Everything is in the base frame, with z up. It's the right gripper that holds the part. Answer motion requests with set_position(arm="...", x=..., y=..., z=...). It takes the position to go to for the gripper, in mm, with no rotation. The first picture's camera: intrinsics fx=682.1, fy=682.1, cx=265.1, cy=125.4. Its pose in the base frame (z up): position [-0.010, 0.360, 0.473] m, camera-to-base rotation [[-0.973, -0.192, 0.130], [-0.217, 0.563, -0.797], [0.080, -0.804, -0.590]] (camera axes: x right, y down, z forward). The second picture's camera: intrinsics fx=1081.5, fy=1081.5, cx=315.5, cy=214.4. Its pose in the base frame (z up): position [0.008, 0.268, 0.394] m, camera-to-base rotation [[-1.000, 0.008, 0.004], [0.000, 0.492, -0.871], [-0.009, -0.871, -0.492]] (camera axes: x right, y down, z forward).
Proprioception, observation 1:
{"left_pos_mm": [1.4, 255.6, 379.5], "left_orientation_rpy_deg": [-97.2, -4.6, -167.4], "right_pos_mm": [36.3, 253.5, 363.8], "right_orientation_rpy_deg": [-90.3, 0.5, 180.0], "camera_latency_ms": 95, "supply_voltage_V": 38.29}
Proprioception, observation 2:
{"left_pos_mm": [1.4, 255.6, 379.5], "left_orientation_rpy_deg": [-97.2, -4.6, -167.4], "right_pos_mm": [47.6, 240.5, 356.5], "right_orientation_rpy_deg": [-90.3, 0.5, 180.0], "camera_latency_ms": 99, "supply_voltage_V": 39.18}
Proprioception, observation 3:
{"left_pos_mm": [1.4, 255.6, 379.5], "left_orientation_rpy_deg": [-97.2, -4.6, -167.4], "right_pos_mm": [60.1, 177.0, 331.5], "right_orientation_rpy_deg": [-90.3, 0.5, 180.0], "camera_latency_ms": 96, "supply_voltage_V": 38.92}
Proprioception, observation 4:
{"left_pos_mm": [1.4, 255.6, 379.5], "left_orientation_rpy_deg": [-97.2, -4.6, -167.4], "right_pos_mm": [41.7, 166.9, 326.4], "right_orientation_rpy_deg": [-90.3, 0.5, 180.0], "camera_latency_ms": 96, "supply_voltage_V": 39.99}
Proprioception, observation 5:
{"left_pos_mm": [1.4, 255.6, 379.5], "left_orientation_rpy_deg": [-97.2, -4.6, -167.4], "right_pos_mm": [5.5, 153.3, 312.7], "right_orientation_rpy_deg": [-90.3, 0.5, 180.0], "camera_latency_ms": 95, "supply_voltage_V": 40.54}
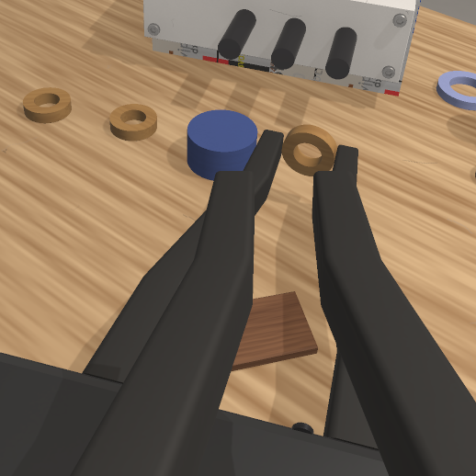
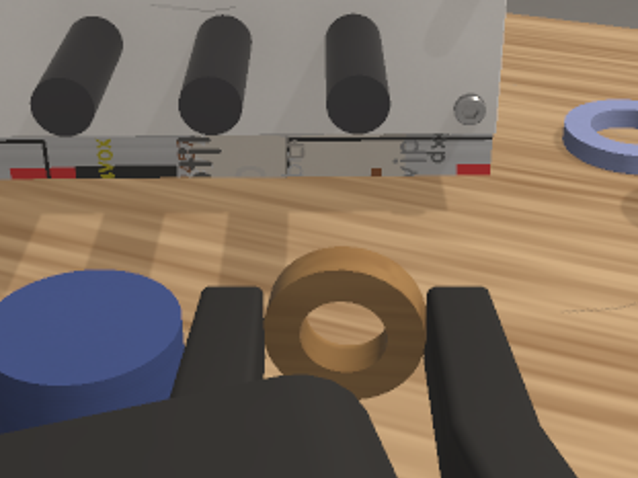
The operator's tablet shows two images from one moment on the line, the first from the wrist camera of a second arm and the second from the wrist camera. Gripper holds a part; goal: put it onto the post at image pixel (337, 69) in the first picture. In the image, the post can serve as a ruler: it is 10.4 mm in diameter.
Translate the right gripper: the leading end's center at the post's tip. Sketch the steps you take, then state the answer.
Now at [5.5, 153.3, 312.7]
Move by [-2.8, -42.0, 11.3]
x: 5.5 - 2.8 = 2.7
y: 153.3 - 42.0 = 111.3
z: 312.7 + 11.3 = 324.0
Final answer: set_position(arm="right", x=2.7, y=111.3, z=324.0)
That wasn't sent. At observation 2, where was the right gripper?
[47.6, 240.5, 356.5]
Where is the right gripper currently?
[5.5, 153.3, 312.7]
